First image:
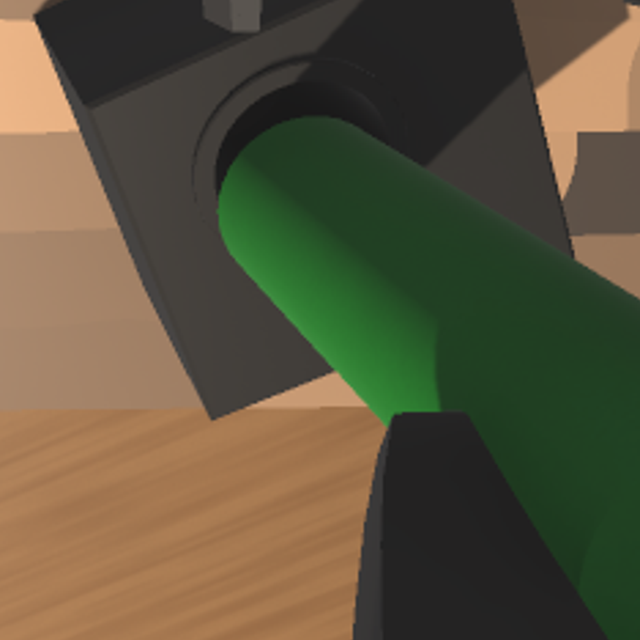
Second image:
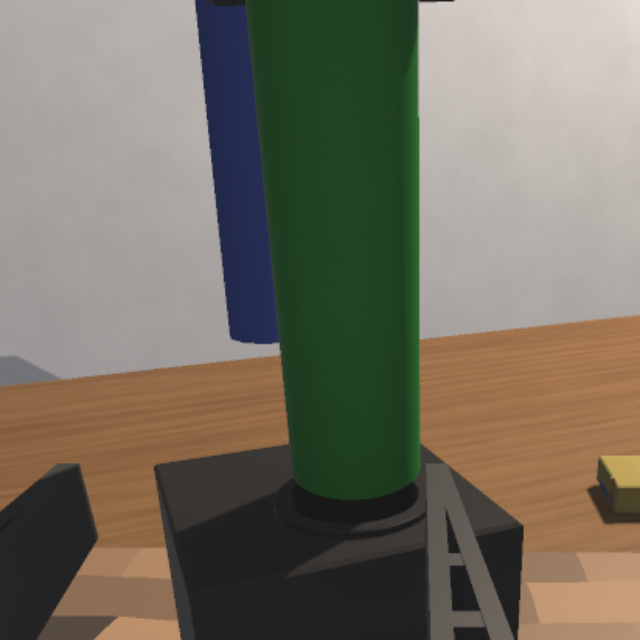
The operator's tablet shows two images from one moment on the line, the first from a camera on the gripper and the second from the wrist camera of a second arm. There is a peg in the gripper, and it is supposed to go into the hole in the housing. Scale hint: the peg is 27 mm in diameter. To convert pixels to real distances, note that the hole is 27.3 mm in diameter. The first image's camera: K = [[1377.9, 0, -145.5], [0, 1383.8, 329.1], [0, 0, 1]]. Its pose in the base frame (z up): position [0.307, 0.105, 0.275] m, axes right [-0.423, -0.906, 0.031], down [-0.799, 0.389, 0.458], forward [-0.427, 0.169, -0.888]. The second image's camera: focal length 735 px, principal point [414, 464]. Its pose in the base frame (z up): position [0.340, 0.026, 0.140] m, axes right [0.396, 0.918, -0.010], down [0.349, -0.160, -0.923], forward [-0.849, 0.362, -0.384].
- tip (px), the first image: [305, 203]
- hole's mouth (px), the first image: [301, 166]
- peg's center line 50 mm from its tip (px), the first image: [442, 316]
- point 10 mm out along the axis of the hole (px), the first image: [323, 189]
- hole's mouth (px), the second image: [354, 493]
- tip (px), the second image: [356, 466]
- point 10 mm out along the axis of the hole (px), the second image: [352, 449]
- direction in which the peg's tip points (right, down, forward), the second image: [0.01, 0.88, 0.48]
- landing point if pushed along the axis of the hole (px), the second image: [357, 485]
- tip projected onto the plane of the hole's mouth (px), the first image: [296, 192]

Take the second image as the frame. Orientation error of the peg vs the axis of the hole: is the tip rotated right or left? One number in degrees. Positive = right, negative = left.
0

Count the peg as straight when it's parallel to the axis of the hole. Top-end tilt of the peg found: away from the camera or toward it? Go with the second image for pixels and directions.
The top end is tilted 6° toward the camera.

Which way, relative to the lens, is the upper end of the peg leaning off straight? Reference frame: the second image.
Toward the lens

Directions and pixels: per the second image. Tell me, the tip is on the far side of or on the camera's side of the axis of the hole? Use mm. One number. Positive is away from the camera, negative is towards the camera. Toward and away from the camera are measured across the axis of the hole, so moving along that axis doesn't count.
+4

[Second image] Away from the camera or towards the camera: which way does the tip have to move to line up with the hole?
towards
